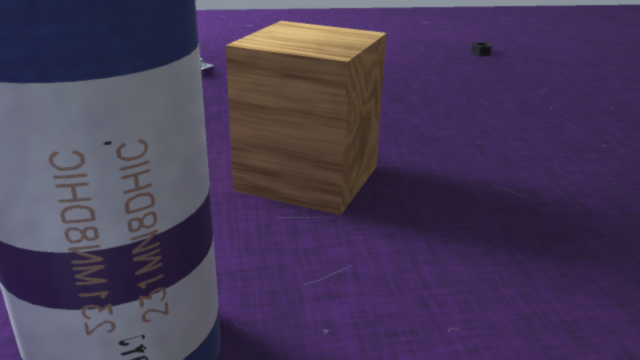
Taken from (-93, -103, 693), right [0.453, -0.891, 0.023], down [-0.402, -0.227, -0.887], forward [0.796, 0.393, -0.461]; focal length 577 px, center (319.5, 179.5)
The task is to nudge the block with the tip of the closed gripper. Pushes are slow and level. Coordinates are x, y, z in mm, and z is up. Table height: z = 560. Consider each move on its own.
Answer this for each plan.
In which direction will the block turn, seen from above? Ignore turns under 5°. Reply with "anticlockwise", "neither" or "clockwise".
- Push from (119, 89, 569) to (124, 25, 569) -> anticlockwise
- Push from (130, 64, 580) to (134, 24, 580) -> neither
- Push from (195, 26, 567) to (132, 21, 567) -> anticlockwise
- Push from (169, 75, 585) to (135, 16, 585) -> clockwise
